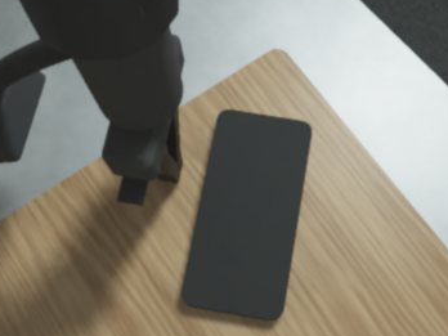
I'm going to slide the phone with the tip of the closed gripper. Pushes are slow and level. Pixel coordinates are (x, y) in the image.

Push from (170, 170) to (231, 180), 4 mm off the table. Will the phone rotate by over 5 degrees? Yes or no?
Yes
